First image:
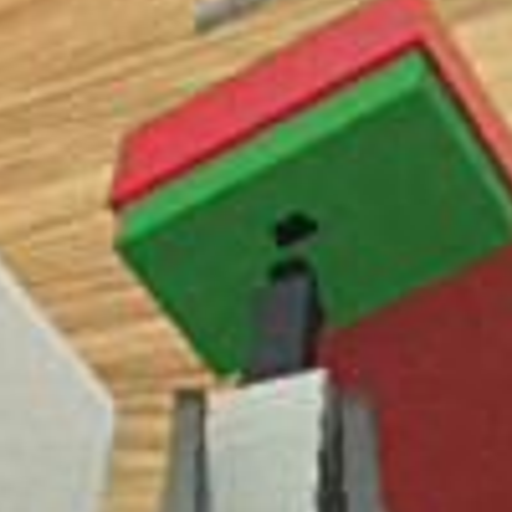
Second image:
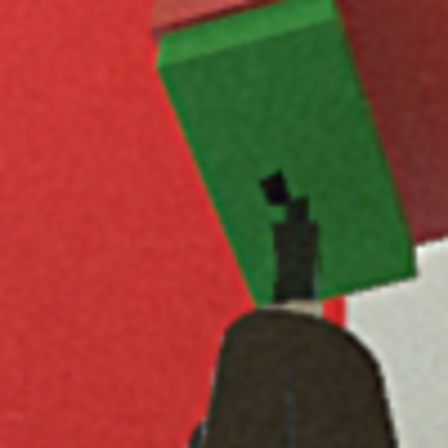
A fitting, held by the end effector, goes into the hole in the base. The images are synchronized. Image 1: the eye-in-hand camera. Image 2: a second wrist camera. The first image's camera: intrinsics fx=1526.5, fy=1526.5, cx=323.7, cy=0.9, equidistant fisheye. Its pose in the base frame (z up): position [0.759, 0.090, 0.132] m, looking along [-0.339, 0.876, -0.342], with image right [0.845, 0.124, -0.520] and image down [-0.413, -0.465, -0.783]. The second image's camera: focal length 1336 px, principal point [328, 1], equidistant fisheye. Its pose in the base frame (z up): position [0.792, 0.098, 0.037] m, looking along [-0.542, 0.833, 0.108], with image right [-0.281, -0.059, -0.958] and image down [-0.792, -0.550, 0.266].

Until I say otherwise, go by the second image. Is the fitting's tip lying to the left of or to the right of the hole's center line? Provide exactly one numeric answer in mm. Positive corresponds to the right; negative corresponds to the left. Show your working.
Leading end at [297, 211], hole at [275, 190]
Gap along the axis ≈ 2.9 mm
Pushed straight in, it lands at [297, 197]
Its miss has a component of 22.3 px to the right
Scale that way ≈ 8.77 px/mm
Offset = 22.3 / 8.77 = 2.5 mm
So: 2.5
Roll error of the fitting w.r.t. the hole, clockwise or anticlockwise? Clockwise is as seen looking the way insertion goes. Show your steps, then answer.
Across its leading end, its midline runs from [286, 212] to [309, 211]
Matched to the hole, that would run from [286, 214] to [309, 208]
So it's rolled about 13° clockwise
So: clockwise
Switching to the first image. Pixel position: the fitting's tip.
[290, 267]
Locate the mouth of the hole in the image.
[293, 229]
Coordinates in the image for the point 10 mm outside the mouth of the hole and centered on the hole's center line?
[291, 285]
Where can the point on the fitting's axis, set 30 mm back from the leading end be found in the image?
[271, 464]
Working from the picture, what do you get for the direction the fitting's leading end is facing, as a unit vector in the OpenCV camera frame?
[0.03, -0.40, 0.92]
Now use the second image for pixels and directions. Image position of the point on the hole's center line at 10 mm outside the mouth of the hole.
[274, 242]
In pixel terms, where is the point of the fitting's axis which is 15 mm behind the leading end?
[296, 297]
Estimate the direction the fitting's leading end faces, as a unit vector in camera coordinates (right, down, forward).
[-0.01, -0.46, 0.89]
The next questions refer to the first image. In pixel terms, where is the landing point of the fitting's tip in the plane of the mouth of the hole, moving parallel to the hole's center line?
[291, 251]
